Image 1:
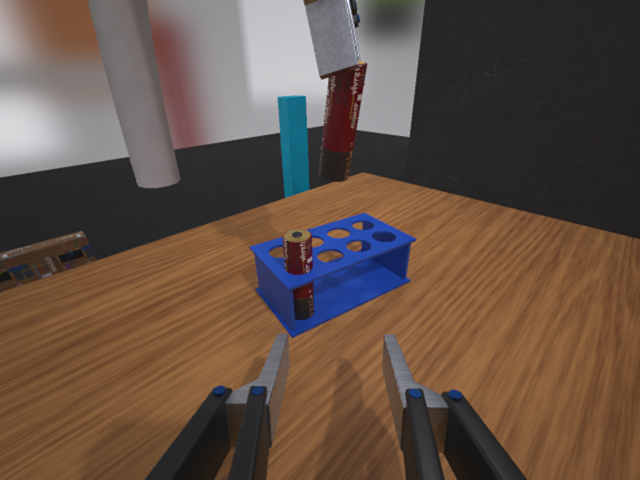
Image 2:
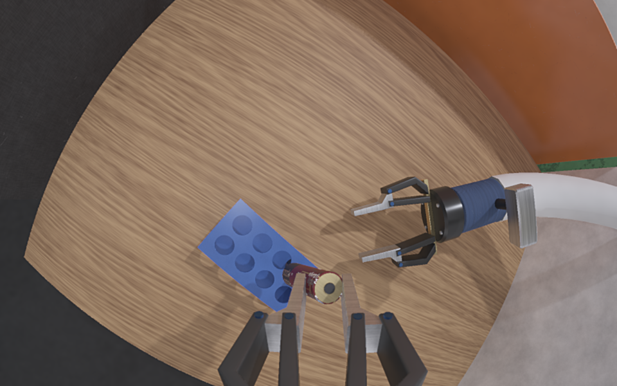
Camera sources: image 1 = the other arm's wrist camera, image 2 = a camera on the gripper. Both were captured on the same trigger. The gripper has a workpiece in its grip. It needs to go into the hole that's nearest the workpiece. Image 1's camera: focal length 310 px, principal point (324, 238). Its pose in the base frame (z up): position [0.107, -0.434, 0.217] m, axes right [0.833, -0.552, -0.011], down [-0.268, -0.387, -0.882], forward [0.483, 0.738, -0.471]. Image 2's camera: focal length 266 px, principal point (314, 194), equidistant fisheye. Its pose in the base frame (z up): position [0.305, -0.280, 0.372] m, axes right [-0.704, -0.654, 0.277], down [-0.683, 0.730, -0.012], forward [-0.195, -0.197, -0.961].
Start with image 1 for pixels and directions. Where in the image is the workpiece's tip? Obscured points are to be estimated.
(333, 175)
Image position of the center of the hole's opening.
(330, 255)
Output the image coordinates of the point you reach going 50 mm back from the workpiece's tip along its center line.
(343, 98)
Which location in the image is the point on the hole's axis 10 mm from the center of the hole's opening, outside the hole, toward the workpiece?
(330, 244)
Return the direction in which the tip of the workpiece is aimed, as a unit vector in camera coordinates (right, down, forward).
[-0.11, 0.80, 0.59]
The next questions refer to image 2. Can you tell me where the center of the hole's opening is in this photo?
(282, 260)
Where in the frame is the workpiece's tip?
(293, 274)
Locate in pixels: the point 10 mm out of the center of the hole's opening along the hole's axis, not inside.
(283, 262)
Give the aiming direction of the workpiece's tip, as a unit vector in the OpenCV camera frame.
[-0.38, 0.16, 0.91]
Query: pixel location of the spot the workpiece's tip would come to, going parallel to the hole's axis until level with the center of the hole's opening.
(281, 258)
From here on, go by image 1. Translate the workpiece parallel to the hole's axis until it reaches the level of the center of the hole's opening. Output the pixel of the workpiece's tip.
(333, 255)
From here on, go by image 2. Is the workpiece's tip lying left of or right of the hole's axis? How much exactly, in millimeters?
0 mm
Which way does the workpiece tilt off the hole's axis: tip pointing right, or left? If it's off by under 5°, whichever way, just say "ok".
left
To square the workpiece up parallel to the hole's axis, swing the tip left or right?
right
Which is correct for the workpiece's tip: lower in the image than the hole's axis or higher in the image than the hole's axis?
higher
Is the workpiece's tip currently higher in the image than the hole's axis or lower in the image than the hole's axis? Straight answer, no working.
higher
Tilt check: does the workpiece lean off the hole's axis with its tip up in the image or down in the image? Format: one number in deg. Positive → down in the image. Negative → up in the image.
8
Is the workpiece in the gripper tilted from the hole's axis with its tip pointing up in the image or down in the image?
down
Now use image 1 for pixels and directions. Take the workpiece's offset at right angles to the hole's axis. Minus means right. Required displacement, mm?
2 mm
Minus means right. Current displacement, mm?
-2 mm
